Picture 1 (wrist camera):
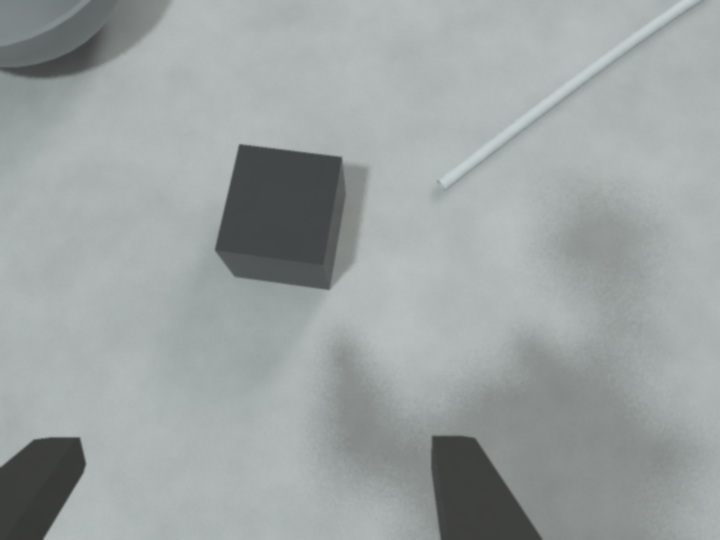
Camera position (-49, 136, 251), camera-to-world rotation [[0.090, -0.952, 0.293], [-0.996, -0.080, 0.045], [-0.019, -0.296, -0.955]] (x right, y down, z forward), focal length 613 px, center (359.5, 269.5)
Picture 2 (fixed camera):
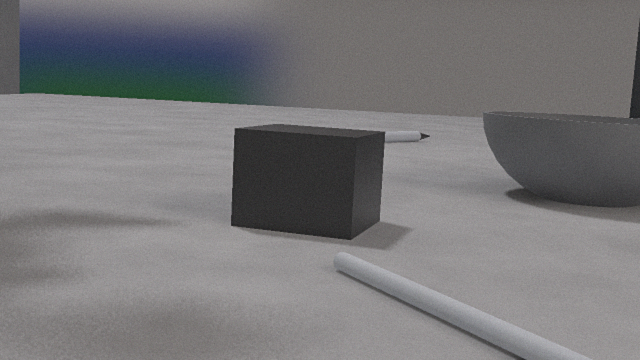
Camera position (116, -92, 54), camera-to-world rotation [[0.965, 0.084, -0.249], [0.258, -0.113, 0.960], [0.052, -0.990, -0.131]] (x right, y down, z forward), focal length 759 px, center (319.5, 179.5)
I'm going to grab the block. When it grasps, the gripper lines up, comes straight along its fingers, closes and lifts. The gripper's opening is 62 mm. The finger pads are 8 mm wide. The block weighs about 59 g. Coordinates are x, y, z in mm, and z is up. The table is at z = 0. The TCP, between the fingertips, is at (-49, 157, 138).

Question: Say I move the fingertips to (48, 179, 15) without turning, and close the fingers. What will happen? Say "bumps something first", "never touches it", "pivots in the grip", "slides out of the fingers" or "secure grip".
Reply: secure grip

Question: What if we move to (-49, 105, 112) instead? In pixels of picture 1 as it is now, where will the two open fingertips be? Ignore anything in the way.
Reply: (374, 474) and (664, 474)

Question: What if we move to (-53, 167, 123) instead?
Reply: (65, 465) and (374, 464)

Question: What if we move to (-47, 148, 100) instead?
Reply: (193, 448) and (454, 447)

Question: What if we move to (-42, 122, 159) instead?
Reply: (263, 420) and (691, 418)

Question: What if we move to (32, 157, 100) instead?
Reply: (210, 146) and (435, 144)
